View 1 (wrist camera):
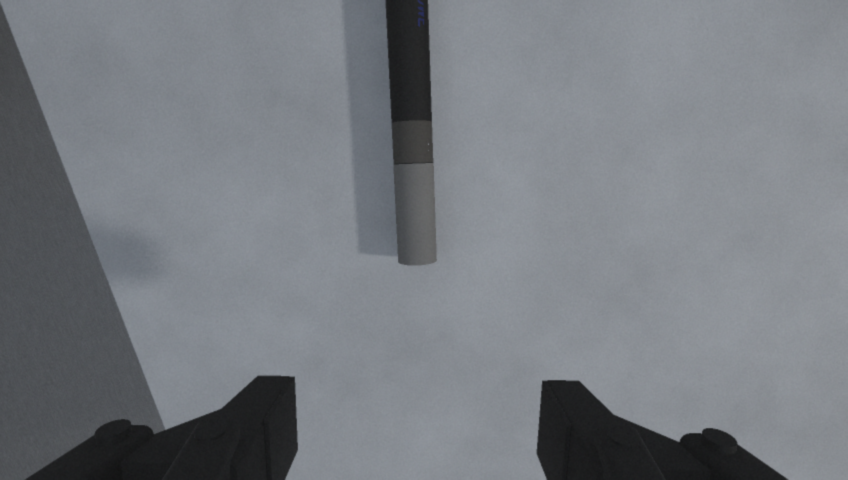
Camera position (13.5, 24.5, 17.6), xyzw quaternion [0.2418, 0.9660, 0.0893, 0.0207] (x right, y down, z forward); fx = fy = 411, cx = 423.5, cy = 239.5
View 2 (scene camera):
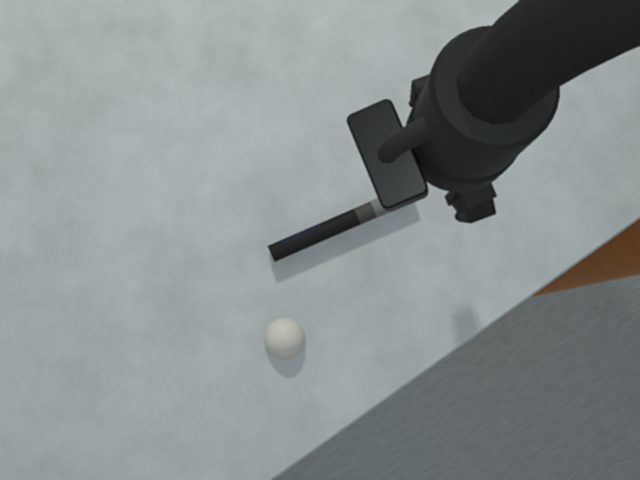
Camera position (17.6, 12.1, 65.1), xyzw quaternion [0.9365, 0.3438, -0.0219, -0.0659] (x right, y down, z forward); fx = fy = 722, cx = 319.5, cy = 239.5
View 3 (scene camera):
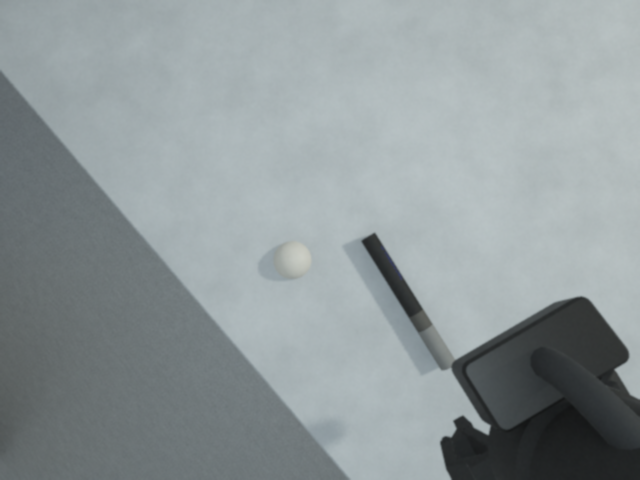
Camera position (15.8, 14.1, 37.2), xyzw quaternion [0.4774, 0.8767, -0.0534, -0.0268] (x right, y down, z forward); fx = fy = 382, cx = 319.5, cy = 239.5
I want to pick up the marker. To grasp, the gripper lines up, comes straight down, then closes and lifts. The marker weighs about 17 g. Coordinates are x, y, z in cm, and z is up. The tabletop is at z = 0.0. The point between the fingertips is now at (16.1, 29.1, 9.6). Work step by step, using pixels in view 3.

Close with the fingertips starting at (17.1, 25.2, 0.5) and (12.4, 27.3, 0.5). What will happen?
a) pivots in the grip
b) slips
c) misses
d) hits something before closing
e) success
Open fingertips: (413, 362) and (459, 331)
Their height above the table: 0.5 cm
Way in: clear.
The fingers overlap it by 1.1 cm from their tips.
Width at the pads: 1.6 cm
Once gripped, the pads press on it head-on.
Weight: about 17 g
Center of mass: (407, 300), 5.2 cm horizontally from the middle of where it's gripped
The pads can hold that.
Answer: e
